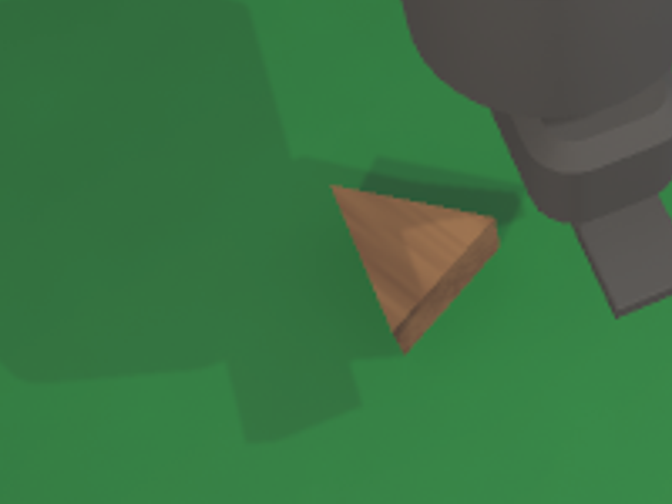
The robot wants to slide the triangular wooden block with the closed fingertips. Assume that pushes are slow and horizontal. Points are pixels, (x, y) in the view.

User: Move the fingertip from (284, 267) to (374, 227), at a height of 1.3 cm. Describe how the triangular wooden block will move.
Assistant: It slides, and turns clockwise by about 30° (seen from above).
